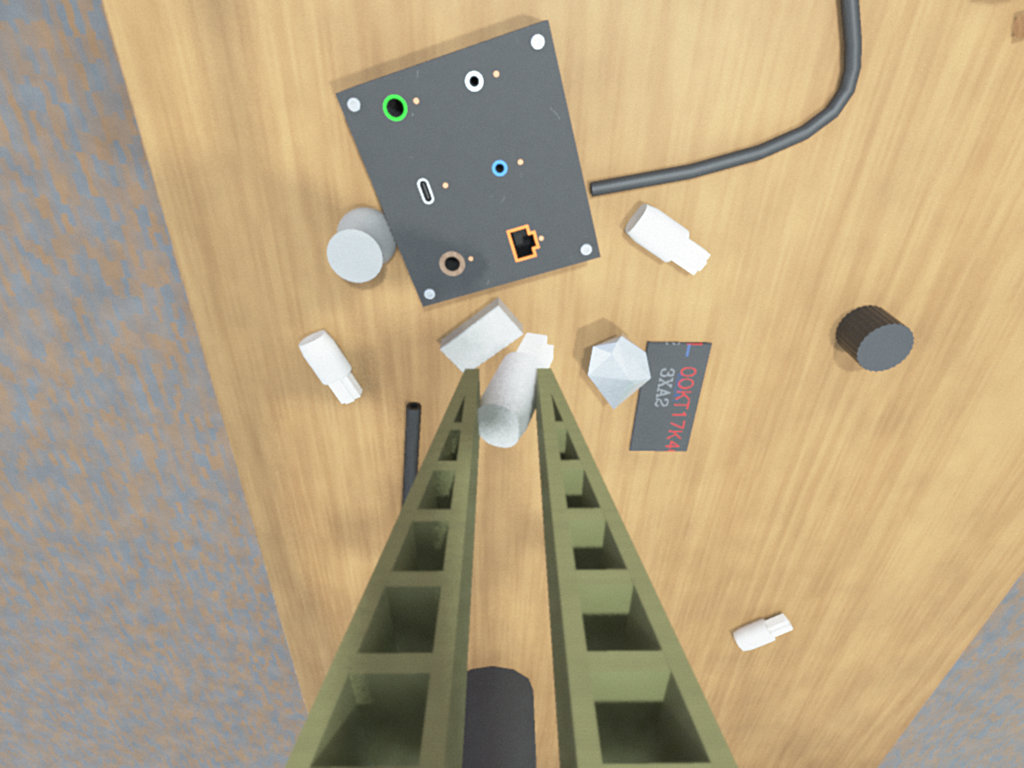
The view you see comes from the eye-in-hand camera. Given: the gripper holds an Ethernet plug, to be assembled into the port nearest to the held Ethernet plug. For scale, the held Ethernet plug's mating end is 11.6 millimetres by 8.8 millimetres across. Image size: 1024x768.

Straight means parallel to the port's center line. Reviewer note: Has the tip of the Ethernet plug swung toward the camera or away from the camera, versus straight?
The tip has swung 3° toward the camera.
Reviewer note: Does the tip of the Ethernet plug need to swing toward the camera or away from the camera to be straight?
The tip needs to swing 3° away from the camera.
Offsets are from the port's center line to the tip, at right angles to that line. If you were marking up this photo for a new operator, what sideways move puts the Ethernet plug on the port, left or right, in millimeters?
Left, 2.5 mm
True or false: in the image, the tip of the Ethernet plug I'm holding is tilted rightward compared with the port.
True
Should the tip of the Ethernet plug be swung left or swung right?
It should be swung left.
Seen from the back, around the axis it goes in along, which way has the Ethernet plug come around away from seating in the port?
Clockwise
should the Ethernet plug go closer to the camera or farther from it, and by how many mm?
closer to the camera, 9.8 mm
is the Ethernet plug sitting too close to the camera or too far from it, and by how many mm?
too far from the camera, 9.8 mm
